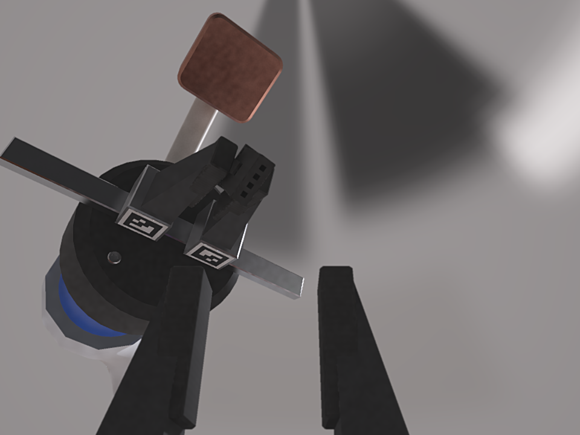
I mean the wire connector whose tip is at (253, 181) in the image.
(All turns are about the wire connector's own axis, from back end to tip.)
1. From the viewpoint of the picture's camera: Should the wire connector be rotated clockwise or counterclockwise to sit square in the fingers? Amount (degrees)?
counterclockwise, 5°

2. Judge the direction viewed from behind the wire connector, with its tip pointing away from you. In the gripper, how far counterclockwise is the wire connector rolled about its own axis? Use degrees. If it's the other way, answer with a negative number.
5

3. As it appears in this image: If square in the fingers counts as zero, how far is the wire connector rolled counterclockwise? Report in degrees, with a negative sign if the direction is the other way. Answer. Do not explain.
-5

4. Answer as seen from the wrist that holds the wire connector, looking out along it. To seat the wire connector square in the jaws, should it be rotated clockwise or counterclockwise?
clockwise

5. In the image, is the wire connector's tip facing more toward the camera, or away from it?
toward
